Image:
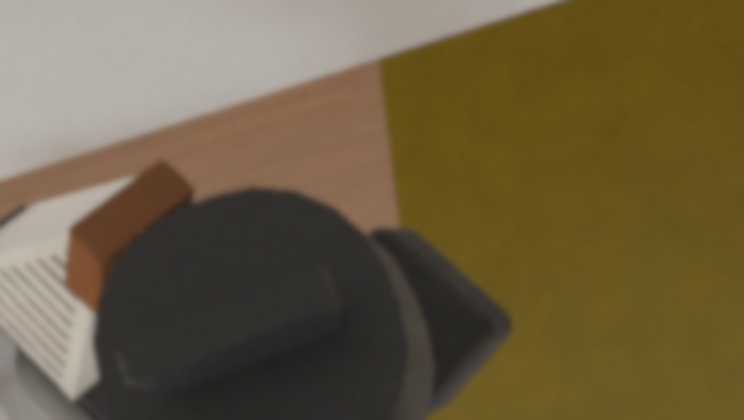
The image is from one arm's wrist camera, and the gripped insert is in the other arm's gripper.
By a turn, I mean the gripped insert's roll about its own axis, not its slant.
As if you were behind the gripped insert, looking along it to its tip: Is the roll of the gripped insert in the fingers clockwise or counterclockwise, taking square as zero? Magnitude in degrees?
25 deg counterclockwise

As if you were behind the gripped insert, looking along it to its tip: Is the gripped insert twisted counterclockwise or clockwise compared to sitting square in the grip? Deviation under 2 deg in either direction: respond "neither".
counterclockwise

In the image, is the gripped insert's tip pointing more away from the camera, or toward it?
toward

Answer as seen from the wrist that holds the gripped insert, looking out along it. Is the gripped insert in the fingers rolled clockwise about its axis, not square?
no

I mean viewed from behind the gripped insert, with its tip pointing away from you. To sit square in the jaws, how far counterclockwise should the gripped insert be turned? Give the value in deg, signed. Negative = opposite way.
-25
